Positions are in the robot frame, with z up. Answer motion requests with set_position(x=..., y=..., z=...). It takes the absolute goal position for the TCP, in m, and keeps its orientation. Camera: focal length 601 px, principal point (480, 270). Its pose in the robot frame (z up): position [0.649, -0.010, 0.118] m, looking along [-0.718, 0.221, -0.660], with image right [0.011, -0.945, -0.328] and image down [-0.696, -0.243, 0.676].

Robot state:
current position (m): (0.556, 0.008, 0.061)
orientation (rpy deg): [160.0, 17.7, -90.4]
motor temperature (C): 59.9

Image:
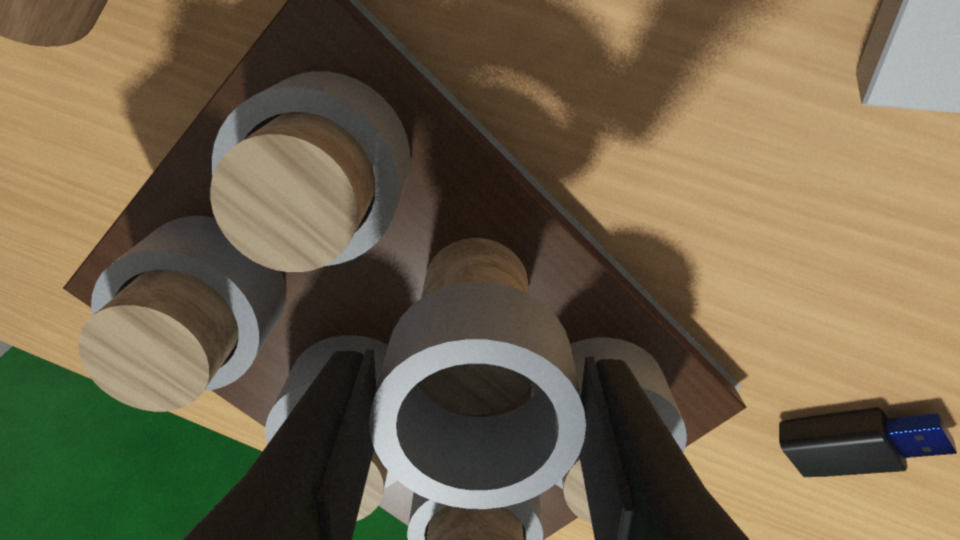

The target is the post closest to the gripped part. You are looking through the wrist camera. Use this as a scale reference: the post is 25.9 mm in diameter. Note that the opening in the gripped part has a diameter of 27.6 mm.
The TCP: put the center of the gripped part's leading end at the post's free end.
set_position(x=0.555, y=0.009, z=0.061)
